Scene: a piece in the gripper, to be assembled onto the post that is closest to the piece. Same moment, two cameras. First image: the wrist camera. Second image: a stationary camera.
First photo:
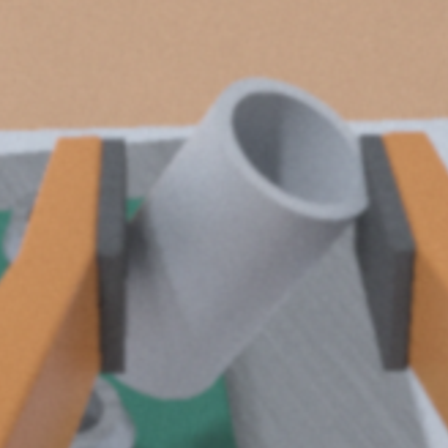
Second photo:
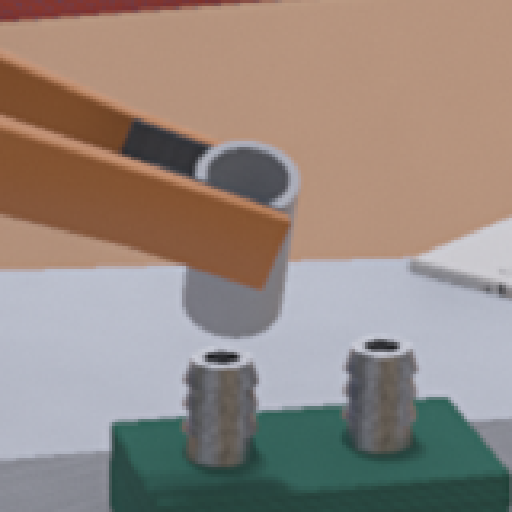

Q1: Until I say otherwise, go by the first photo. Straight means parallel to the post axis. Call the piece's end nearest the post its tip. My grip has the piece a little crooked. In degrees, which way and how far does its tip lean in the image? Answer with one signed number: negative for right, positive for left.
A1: 27°

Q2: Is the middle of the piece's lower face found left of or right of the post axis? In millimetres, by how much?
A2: right, 8 mm
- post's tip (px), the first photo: [74, 409]
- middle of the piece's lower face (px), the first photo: [148, 331]
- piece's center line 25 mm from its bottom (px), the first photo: [271, 177]
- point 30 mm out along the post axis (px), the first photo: [59, 222]
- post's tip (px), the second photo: [221, 357]
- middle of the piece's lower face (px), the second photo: [231, 302]
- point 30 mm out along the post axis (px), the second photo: [224, 188]
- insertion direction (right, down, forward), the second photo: [-0.06, 0.95, 0.32]
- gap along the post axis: 13 mm
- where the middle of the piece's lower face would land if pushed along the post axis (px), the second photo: [230, 374]
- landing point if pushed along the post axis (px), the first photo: [150, 405]
